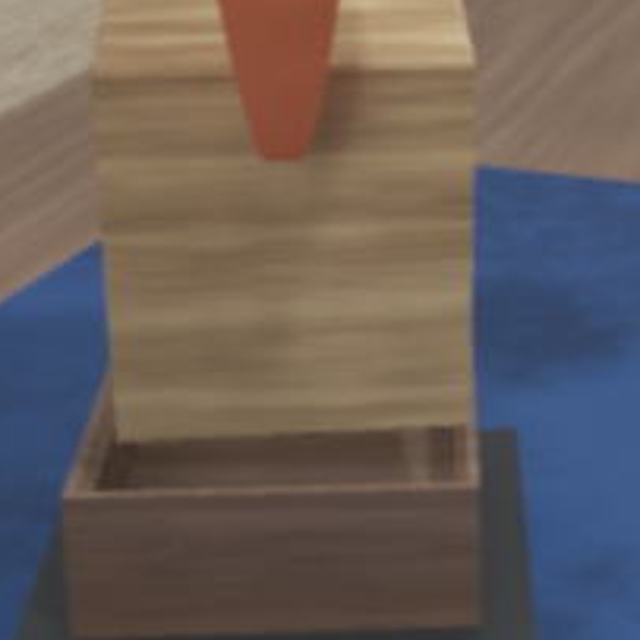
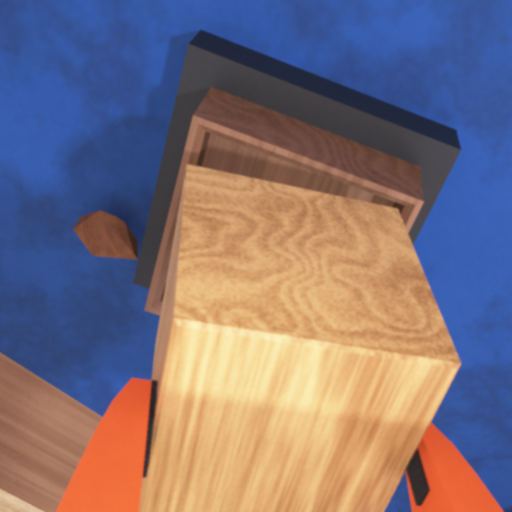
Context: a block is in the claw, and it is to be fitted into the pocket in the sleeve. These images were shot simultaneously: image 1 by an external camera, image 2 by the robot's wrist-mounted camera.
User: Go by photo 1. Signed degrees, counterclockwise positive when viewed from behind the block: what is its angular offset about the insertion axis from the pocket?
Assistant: +4
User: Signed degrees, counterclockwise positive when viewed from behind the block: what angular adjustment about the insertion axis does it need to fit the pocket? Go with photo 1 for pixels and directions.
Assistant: -4
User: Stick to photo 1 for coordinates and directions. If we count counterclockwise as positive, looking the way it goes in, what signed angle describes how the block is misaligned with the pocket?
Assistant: 4°
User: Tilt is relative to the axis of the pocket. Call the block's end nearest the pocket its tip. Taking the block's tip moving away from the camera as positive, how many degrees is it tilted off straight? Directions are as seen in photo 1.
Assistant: 11°
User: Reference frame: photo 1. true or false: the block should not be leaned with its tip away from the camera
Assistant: true
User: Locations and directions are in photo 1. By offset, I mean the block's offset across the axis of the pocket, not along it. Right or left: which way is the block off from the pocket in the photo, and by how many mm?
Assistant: Right, 2 mm
